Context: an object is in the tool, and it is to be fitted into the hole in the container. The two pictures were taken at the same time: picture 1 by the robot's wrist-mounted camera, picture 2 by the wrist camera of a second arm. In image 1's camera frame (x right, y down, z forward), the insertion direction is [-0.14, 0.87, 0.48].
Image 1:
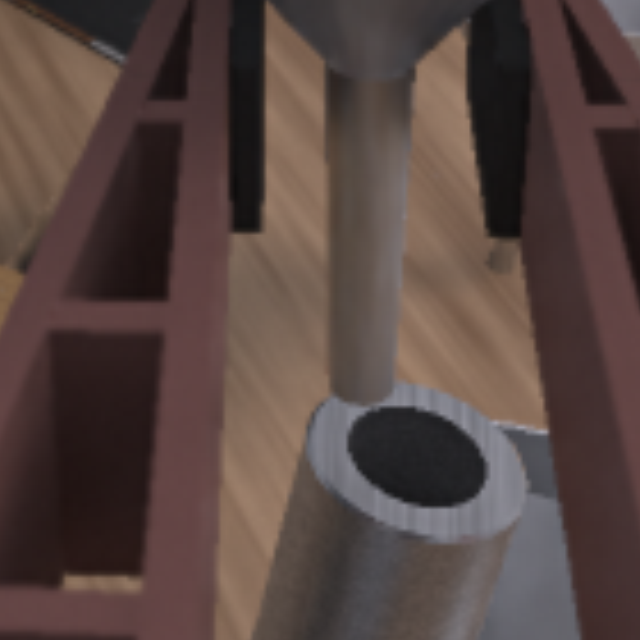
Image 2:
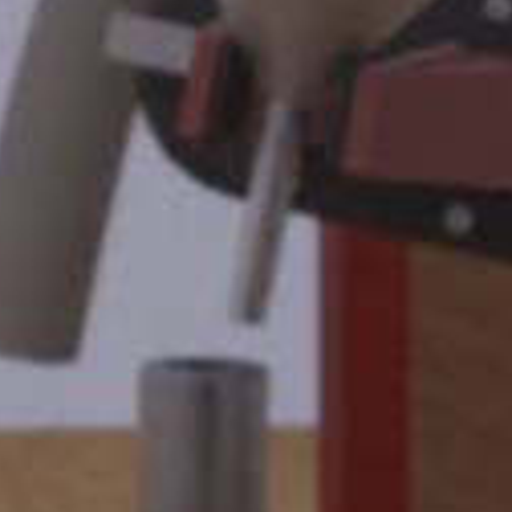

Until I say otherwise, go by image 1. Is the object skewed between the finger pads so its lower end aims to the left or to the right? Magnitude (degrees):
0°
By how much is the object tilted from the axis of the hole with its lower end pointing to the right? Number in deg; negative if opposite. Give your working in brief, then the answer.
Lower end at [361, 383]
30 mm back along its center line: [370, 63]
If it were straight, that would be at [447, 68]
The difference has a component of 75.5 px to the left
At about 14.06 px/mm, that's 75.5 / 14.06 = 5.4 mm
Its top leans asin(5.4 / 30) = 10° that way, so its lower end points to the right
=> 10
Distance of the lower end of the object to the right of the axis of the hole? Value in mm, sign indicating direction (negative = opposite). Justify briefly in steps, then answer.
Lower end at [361, 383], hole at [416, 455]
Gap along the axis ≈ 6.4 mm
Pushed straight in, it lands at [344, 442]
Its miss has a component of 72.8 px to the left
Scale that way ≈ 12.66 px/mm
Offset = 72.8 / 12.66 = 5.8 mm
=> -5.8
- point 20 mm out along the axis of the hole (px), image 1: [475, 261]
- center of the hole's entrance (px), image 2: [204, 365]
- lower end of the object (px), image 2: [246, 321]
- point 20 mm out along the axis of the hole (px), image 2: [205, 219]
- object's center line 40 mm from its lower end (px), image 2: [301, 36]
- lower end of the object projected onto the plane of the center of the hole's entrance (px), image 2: [245, 368]
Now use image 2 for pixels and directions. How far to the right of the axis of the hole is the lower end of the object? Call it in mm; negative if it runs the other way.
5.8
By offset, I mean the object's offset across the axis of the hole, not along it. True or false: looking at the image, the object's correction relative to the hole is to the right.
False
